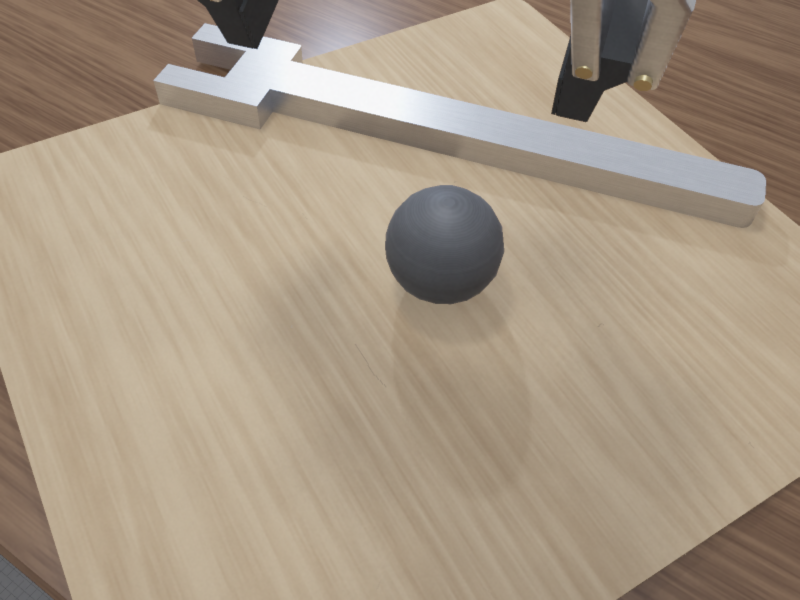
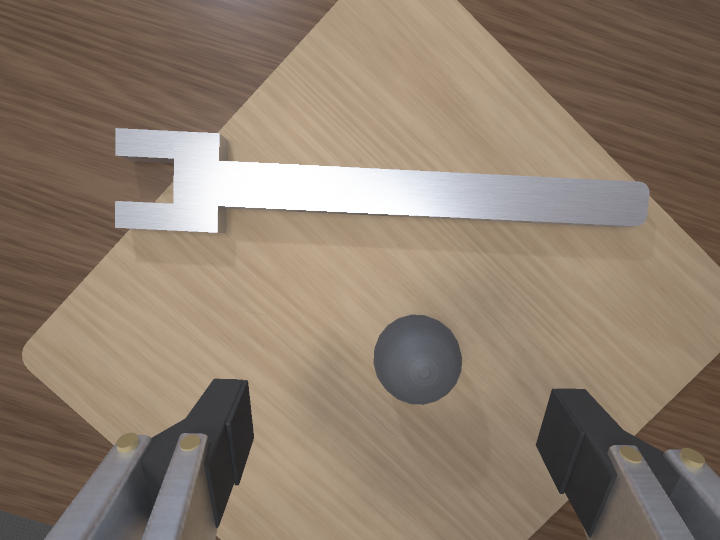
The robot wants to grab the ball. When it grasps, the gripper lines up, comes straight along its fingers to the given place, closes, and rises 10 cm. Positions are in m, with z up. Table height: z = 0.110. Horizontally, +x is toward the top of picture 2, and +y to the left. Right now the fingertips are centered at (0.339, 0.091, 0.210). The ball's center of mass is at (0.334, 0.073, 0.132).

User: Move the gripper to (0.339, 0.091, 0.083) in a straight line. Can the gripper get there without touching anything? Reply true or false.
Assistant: false
